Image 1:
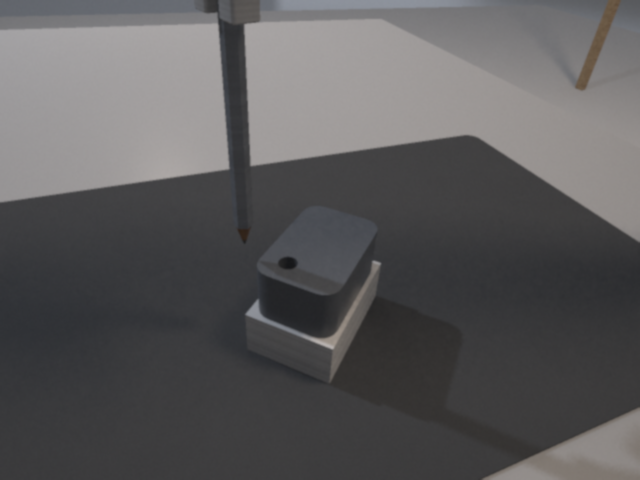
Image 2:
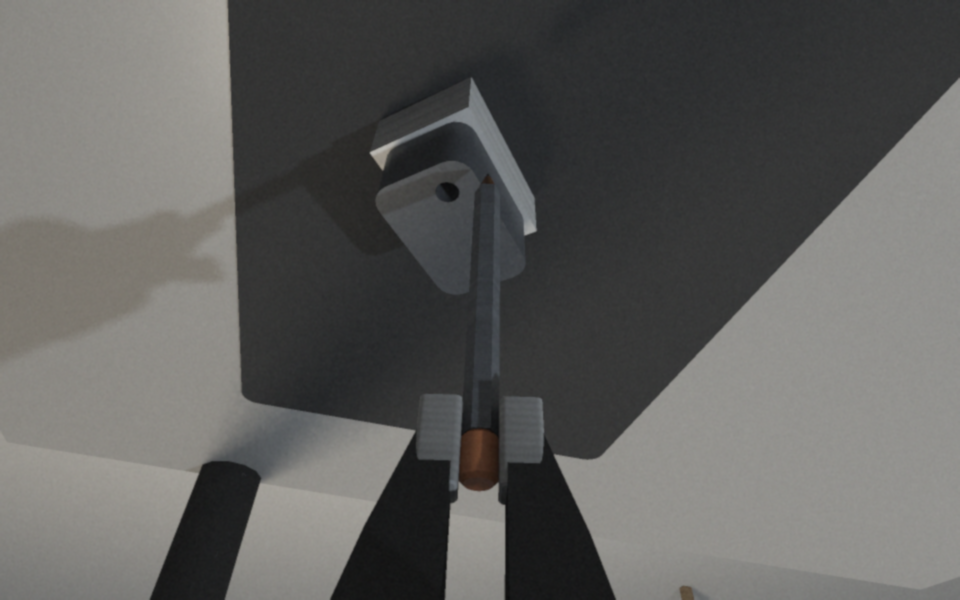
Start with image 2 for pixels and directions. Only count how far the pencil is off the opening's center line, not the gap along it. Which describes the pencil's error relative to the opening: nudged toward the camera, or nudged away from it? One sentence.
It's nudged toward the camera.

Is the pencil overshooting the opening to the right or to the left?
right

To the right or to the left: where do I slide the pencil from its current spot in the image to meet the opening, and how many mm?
To the left, 13.6 mm
